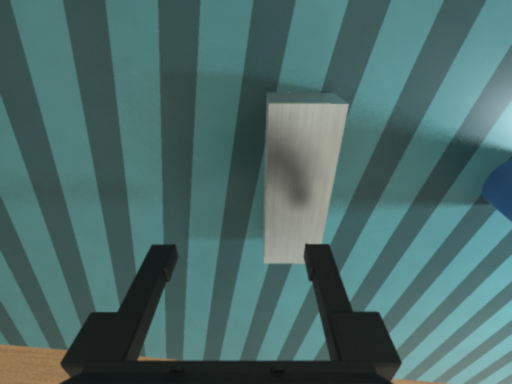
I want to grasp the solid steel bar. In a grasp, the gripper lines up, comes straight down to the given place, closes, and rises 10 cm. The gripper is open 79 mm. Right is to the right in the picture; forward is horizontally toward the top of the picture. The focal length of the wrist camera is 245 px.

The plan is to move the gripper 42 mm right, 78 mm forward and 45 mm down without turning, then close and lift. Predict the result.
It swings in the fingers, since they grip too far from its center of mass.
